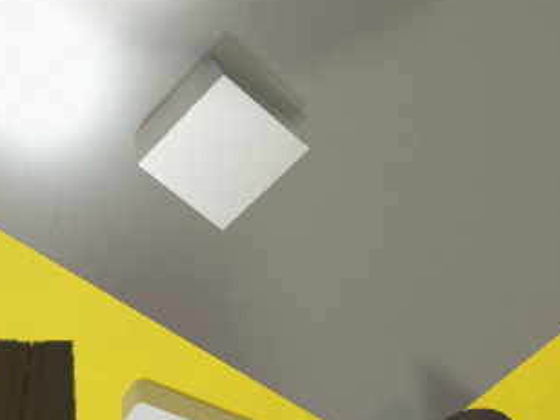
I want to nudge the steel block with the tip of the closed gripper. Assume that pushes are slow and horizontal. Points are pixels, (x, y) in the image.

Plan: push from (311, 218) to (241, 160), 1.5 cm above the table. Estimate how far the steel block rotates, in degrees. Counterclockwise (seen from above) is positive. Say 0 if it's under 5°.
0
